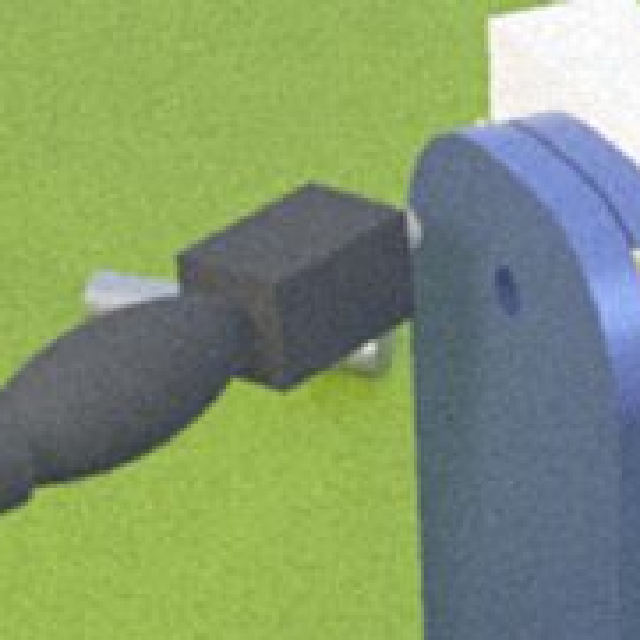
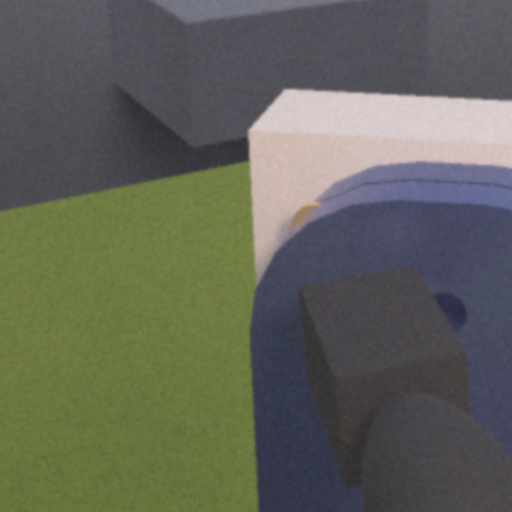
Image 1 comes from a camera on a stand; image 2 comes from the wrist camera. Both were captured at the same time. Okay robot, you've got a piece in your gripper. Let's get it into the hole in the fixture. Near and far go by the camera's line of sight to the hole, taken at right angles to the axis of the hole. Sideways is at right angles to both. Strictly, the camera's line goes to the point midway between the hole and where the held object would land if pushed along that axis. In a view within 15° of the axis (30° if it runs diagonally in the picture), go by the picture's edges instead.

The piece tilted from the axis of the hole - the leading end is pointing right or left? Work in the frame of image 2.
Left
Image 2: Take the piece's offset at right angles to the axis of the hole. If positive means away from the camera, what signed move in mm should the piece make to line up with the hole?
+1 mm
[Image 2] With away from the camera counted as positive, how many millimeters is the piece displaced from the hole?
-1 mm
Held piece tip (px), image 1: [402, 226]
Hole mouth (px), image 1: [507, 292]
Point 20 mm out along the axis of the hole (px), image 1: [284, 348]
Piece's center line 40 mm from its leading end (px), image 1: [65, 417]
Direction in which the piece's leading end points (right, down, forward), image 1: [0.52, -0.47, 0.71]
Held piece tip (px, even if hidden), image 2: [350, 299]
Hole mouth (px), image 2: [443, 313]
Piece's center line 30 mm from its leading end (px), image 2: [434, 482]
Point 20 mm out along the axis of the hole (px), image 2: [401, 430]
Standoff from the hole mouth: 6 mm
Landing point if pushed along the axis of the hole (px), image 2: [364, 271]
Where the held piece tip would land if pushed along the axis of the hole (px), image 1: [464, 212]
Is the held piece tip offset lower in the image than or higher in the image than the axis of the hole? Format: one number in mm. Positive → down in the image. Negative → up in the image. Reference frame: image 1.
-7
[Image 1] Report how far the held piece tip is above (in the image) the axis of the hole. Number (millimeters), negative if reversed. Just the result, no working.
7
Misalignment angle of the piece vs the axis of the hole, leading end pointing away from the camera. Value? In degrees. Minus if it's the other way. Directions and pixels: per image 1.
21.9
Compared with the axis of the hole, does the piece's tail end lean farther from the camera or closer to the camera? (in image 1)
Closer
